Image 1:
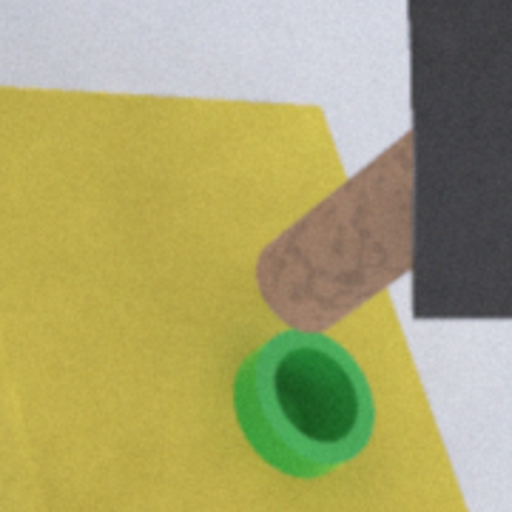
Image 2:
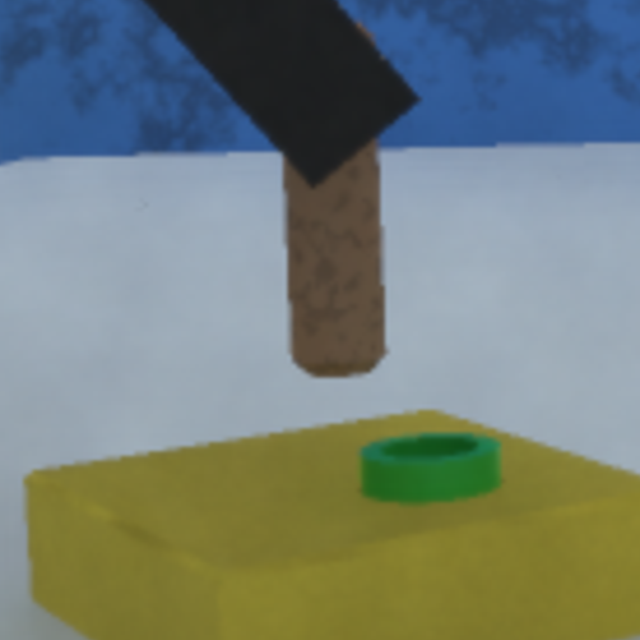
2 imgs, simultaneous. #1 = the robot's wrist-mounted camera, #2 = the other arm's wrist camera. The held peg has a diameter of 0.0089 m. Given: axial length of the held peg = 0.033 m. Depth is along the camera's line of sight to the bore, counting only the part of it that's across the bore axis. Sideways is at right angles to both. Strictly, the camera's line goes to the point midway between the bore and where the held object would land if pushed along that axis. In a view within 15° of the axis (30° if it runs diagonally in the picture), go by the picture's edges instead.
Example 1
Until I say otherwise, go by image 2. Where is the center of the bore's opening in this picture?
(430, 447)
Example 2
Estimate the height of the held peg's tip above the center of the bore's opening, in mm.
7.0 mm
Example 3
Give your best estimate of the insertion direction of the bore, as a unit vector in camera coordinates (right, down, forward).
[0.03, 0.99, 0.10]
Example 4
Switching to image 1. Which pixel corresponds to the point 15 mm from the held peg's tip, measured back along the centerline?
(397, 211)
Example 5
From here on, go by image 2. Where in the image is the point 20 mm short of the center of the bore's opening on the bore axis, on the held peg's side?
(420, 237)
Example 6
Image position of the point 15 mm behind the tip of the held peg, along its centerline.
(333, 215)
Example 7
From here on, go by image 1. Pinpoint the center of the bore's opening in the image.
(317, 394)
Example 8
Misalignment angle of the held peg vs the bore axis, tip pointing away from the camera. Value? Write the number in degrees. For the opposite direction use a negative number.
0
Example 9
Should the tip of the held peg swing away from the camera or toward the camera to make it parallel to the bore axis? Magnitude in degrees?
0°
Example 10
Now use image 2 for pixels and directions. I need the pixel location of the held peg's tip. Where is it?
(339, 371)
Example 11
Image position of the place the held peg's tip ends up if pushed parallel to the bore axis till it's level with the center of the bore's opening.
(343, 444)
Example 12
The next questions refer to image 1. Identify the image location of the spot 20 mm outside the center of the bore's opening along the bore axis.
(459, 300)
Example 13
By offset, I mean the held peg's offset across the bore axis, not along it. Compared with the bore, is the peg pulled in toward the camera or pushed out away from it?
Pulled in
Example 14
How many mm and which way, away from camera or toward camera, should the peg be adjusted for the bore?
2.4 mm away from the camera.
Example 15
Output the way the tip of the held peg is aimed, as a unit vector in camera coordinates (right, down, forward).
[-0.62, 0.47, 0.63]
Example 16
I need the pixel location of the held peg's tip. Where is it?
(289, 292)
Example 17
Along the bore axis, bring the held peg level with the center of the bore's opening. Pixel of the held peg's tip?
(245, 326)
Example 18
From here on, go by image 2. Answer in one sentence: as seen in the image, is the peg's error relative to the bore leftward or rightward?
Its error is leftward.
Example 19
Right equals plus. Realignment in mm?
8.1 mm
